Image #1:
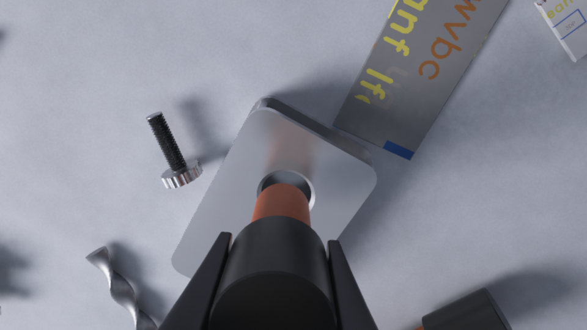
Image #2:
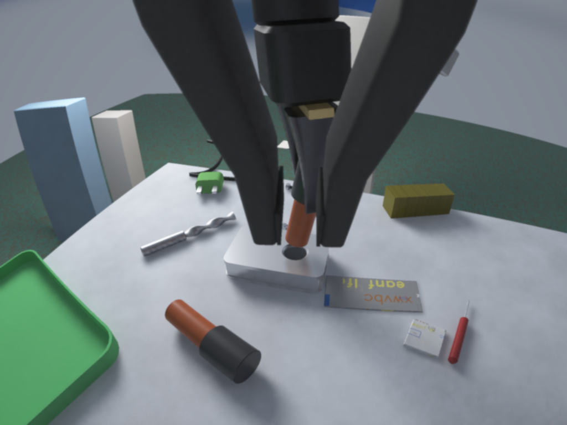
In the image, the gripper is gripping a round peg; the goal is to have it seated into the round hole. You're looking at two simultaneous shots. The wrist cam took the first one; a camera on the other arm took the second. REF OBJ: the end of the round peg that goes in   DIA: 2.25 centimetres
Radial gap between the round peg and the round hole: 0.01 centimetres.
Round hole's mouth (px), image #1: (285, 196)
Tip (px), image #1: (282, 209)
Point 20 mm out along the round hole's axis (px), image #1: (282, 219)
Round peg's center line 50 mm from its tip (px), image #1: (277, 263)
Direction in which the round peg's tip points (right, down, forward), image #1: [0.00, -0.24, 0.97]
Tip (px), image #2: (296, 239)
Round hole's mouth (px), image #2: (295, 251)
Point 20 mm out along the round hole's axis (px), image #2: (295, 235)
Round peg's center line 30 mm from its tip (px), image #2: (303, 213)
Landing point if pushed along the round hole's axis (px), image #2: (296, 250)
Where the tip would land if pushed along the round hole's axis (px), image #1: (284, 193)
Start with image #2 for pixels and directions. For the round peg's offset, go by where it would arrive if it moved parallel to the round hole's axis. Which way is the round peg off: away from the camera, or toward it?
away
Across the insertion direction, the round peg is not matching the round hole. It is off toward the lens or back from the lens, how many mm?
Back from the lens, 1 mm.
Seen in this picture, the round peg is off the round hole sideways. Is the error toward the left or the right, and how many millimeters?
Toward the right, 1 mm
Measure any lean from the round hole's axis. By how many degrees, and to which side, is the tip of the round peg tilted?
11° to the left
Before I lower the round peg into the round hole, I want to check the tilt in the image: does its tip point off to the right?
No
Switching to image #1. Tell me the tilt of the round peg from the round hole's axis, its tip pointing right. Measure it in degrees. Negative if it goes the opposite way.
-2
